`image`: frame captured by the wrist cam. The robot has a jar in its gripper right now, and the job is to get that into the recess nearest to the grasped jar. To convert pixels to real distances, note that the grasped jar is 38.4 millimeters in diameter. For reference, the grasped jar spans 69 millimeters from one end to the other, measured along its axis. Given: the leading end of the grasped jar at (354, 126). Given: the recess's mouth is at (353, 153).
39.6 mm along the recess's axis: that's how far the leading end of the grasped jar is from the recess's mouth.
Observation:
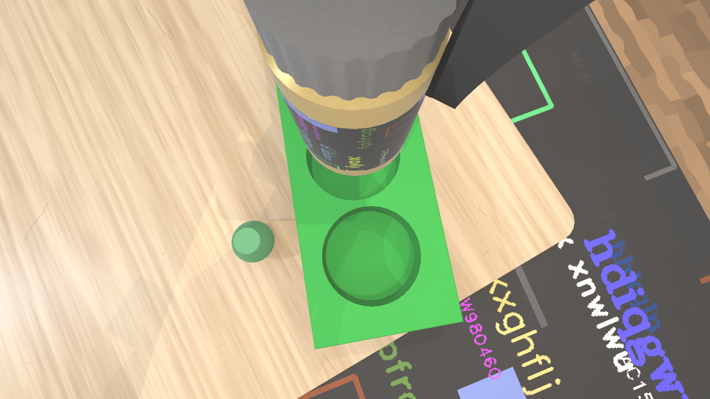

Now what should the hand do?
It's lined up and straight, so slide it straight in.
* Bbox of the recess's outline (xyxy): [306, 109, 400, 200]
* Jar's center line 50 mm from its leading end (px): (353, 35)
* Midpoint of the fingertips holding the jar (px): (357, 47)
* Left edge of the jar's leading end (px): (308, 127)
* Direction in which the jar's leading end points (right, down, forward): [0.00, 0.16, 0.99]
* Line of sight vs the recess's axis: 17°
